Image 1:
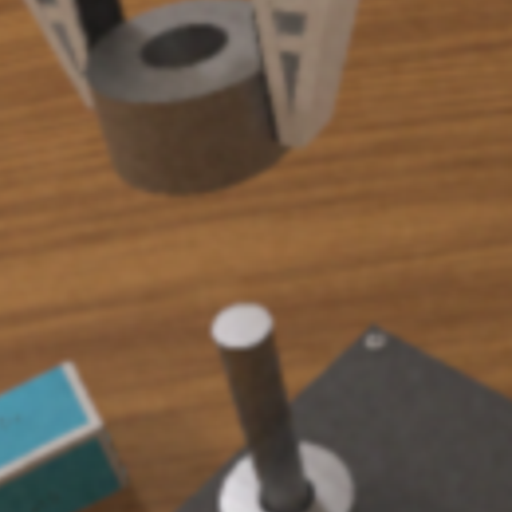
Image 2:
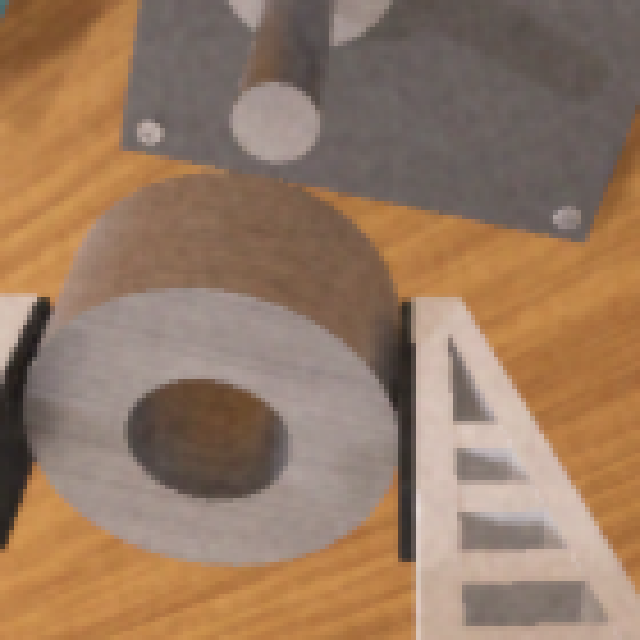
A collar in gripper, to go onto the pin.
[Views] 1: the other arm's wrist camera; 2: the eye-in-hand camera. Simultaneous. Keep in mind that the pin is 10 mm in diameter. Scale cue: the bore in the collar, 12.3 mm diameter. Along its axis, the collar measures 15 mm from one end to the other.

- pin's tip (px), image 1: (241, 325)
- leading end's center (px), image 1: (204, 136)
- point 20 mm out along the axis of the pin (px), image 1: (219, 236)
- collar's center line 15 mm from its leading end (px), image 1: (184, 48)
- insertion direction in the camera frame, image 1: [0.07, 0.61, 0.79]
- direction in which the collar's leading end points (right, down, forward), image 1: [0.07, 0.61, 0.79]
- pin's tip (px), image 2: (275, 123)
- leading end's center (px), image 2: (232, 314)
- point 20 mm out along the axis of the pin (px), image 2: (256, 219)
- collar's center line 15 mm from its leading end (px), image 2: (208, 438)
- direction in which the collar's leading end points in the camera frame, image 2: [0.00, -0.56, 0.83]
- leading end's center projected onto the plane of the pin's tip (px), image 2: (274, 107)
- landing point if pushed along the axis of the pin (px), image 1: (247, 317)

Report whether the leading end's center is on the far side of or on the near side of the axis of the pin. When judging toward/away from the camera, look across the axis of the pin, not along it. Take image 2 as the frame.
near side

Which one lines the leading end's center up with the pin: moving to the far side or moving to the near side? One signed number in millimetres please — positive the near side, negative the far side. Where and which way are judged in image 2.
-2
